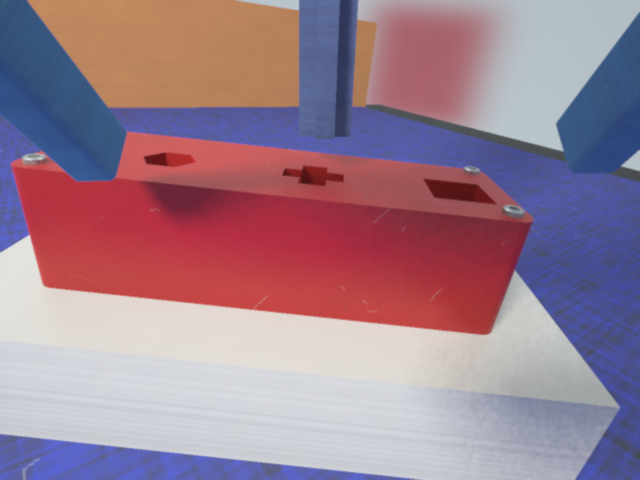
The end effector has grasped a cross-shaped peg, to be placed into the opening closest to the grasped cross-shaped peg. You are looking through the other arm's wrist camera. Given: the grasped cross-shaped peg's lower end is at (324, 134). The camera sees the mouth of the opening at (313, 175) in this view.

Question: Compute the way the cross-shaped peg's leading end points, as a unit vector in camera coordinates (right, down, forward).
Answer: [-0.02, 0.90, 0.44]

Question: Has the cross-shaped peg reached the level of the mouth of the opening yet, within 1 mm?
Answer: No

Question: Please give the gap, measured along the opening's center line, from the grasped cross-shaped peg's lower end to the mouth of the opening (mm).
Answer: 10

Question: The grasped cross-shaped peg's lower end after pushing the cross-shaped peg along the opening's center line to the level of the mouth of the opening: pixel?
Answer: (321, 163)

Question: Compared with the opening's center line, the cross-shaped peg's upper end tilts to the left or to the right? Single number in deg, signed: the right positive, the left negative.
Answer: -4

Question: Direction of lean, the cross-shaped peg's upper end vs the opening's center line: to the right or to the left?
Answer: Left

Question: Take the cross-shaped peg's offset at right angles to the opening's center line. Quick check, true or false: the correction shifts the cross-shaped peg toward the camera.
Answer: True

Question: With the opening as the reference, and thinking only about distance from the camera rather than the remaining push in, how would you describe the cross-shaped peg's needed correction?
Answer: Closer to the camera
